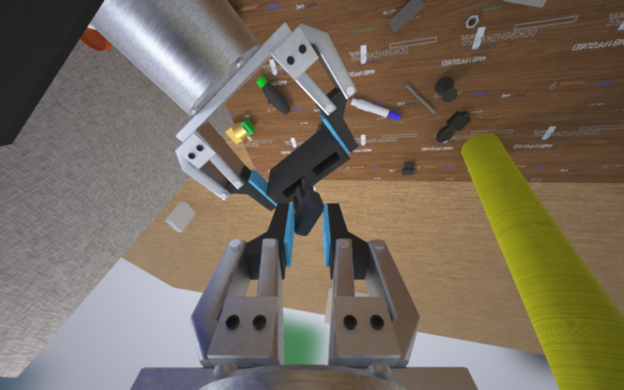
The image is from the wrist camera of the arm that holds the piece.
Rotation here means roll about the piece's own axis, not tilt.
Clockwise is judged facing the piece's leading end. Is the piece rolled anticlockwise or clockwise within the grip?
Anticlockwise
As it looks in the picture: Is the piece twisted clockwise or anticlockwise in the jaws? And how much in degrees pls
Clockwise, 28 degrees
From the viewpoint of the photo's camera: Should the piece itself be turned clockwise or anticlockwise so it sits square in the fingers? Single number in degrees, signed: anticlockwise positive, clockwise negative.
+28
